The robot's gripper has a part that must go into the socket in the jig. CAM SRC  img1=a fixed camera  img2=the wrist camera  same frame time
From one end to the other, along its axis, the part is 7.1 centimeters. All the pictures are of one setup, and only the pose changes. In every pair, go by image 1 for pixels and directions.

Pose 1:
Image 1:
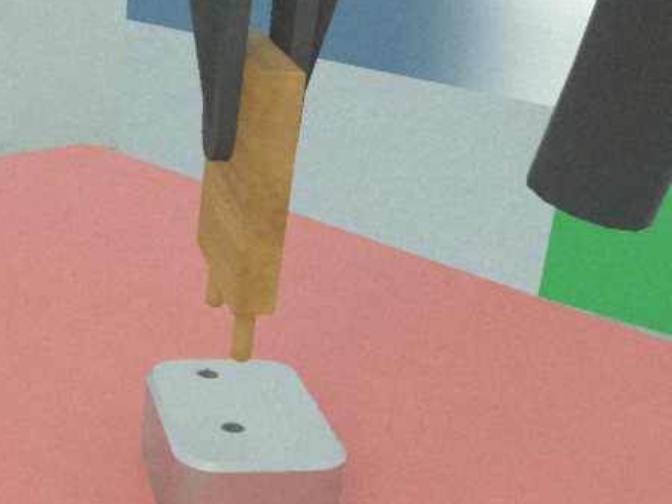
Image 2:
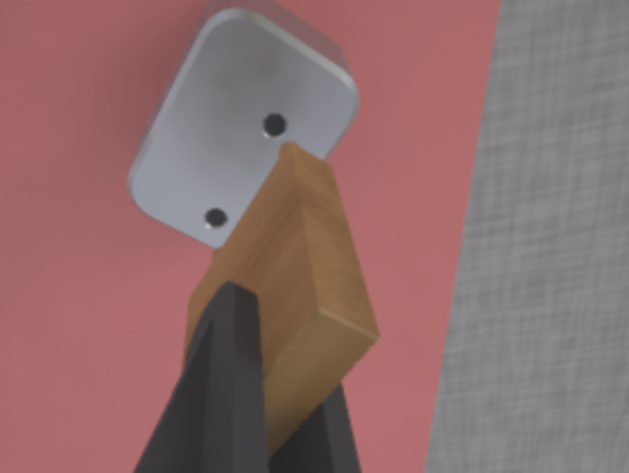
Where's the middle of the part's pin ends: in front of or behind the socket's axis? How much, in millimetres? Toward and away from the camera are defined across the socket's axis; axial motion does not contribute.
in front, 3.7 mm

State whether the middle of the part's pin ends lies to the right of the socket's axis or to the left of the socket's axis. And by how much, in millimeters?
left, 0.1 mm

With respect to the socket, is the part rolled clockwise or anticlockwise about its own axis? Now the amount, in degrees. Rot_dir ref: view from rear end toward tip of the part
0°

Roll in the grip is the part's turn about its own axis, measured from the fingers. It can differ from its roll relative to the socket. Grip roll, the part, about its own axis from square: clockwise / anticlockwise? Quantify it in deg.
0°

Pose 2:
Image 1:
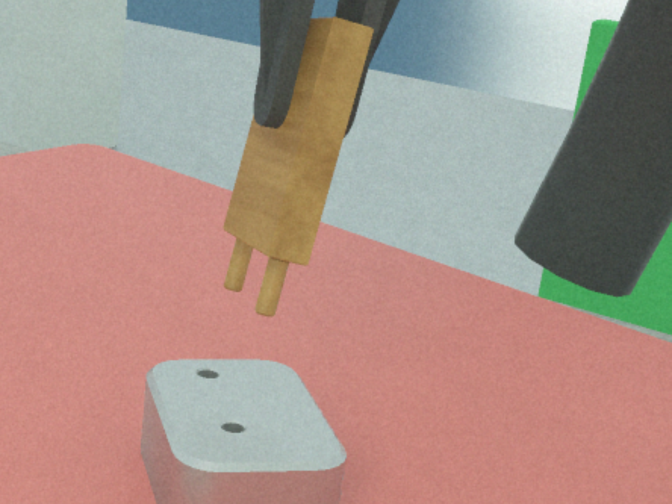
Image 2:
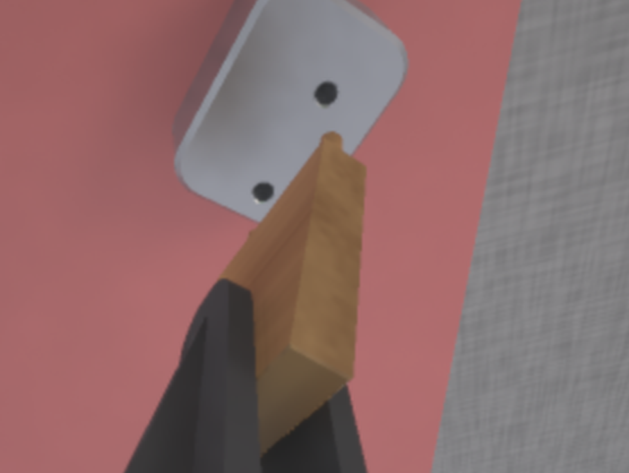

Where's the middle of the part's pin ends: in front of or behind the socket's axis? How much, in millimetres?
behind, 2.6 mm

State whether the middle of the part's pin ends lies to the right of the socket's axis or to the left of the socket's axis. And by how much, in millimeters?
right, 4.3 mm

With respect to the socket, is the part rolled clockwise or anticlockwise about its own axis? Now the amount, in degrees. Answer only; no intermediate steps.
0°

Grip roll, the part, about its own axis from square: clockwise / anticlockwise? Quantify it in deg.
0°

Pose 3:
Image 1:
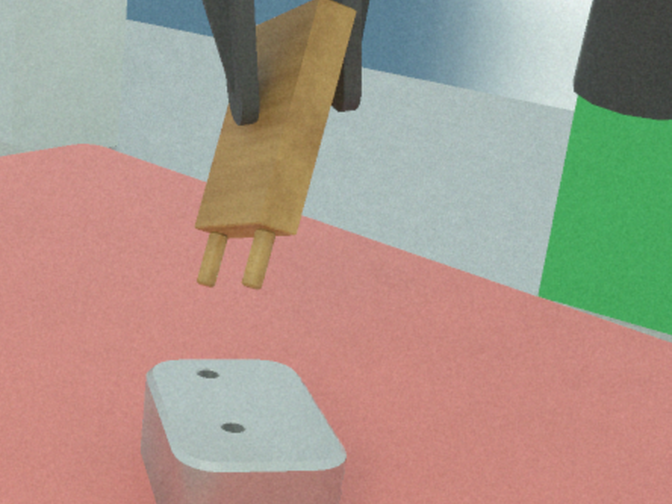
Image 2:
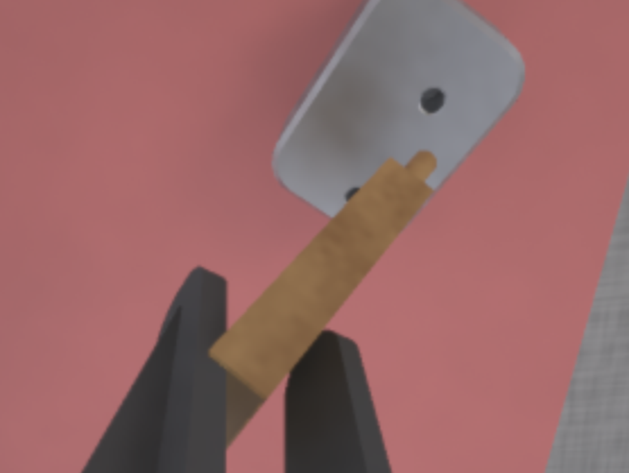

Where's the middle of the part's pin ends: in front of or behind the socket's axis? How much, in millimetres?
behind, 2.5 mm

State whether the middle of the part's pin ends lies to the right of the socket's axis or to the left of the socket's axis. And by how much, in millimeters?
left, 1.2 mm

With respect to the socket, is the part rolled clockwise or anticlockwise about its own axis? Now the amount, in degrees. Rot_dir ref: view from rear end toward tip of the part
anticlockwise, 6°

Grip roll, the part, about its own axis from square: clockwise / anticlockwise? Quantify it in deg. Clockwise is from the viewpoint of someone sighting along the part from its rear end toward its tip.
anticlockwise, 13°

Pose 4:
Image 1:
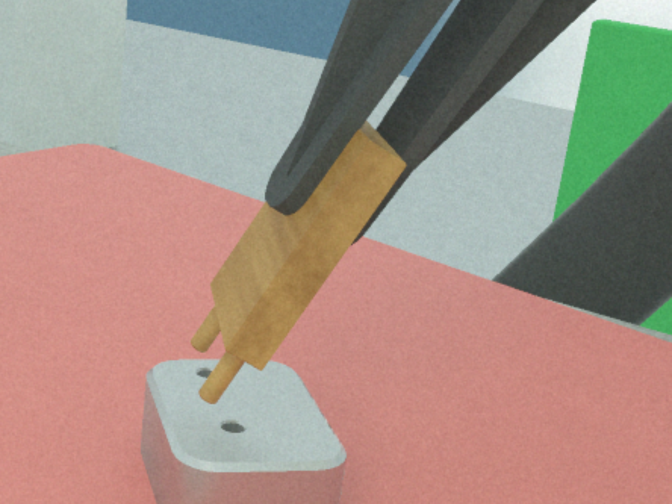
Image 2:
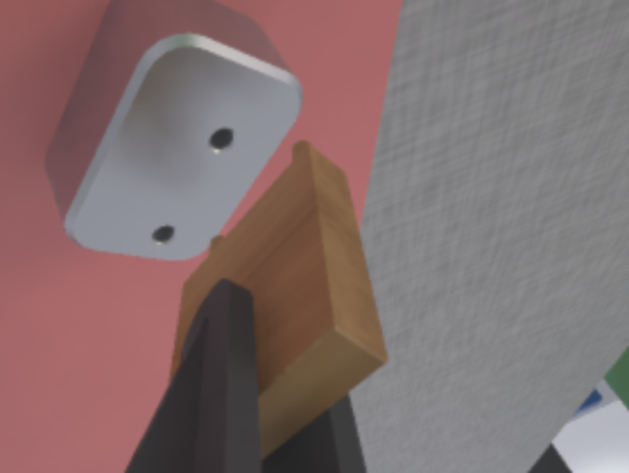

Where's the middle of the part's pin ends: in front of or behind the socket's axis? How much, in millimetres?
in front, 12.3 mm

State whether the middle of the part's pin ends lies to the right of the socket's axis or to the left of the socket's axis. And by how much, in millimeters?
left, 5.3 mm

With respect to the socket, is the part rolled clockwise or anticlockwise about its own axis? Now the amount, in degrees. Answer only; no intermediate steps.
clockwise, 8°

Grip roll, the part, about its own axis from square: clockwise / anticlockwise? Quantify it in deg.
clockwise, 8°

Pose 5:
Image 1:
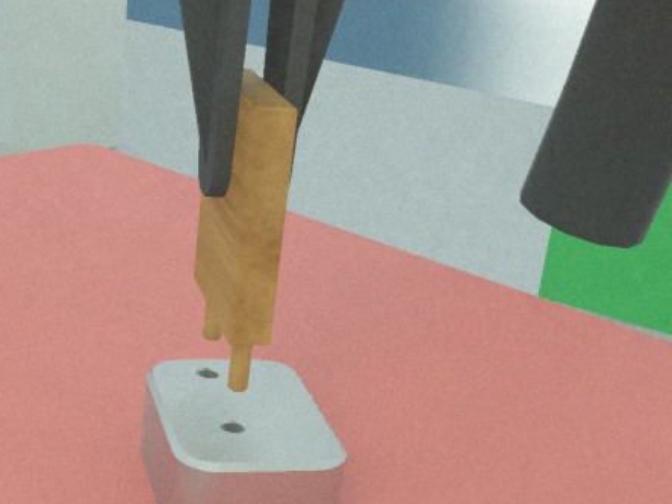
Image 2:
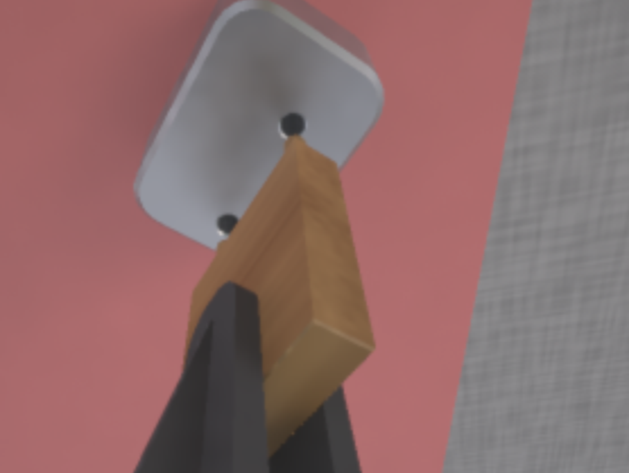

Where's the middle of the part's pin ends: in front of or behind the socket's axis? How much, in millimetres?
0.0 mm

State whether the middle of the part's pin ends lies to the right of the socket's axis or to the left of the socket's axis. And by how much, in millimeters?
0.0 mm

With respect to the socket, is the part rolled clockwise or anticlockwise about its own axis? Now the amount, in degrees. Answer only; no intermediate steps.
0°

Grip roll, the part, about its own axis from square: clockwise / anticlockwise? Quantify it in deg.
0°
